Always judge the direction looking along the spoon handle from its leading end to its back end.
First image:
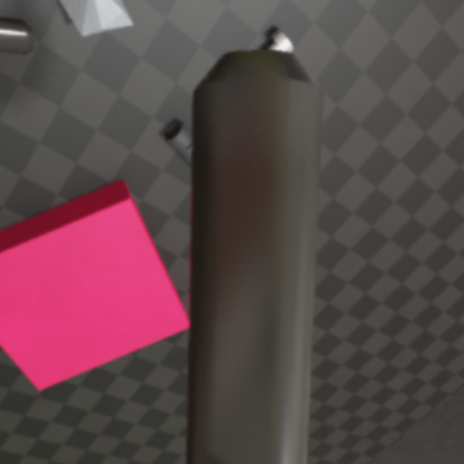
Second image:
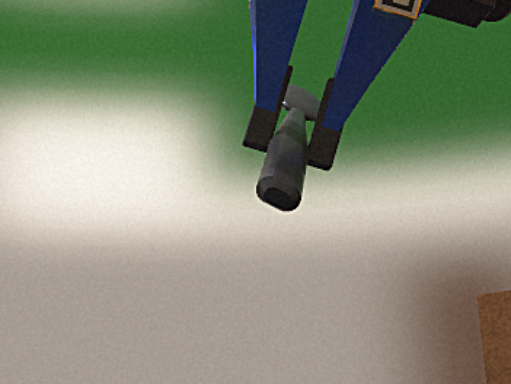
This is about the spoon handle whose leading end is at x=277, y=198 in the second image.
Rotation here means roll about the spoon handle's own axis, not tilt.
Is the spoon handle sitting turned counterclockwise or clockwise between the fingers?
clockwise
